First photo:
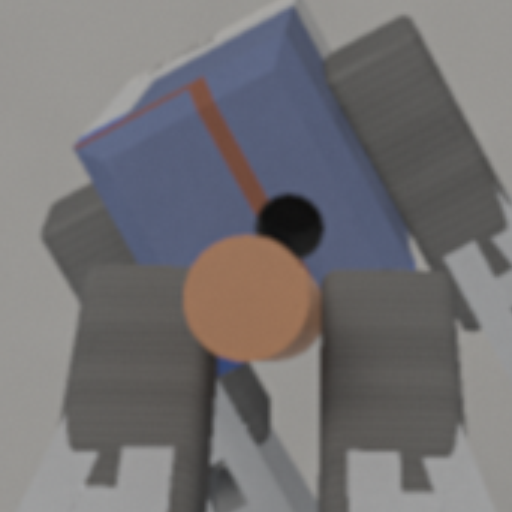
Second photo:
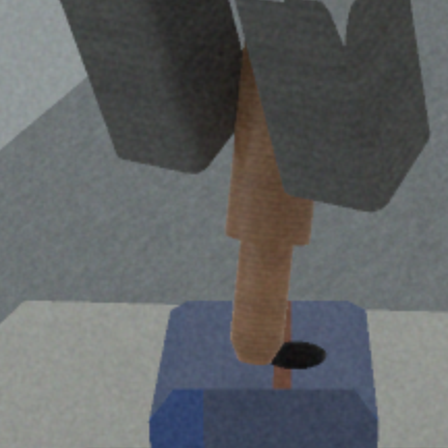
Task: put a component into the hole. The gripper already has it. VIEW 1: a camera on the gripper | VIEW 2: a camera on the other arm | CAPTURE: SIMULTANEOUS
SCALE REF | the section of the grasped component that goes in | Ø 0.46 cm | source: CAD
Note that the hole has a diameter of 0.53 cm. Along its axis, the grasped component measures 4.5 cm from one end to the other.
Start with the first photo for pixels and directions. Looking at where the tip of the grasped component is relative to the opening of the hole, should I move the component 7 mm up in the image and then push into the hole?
No. Swing the component's rear end 15° down in the image, pivoting on its leading end. Then make that move, and guide it straight in.
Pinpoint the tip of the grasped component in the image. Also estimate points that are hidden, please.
(283, 315)
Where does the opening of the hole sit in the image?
(289, 227)
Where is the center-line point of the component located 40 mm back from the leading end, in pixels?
(251, 300)
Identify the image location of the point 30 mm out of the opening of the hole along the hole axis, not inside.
(276, 315)
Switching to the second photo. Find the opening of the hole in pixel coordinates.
(295, 355)
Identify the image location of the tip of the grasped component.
(254, 360)
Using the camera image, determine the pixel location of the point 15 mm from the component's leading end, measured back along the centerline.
(272, 190)
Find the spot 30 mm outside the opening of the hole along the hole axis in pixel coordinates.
(295, 31)
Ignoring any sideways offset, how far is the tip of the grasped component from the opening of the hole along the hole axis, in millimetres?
2 mm
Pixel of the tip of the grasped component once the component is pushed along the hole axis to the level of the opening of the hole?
(254, 384)
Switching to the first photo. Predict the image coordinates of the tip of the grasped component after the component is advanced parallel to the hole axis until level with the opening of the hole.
(284, 308)
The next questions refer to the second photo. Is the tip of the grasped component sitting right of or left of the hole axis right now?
Left
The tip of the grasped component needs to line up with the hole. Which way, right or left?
Right
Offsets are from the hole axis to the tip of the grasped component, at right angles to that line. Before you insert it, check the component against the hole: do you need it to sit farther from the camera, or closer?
Farther
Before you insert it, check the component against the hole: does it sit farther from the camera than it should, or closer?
Closer
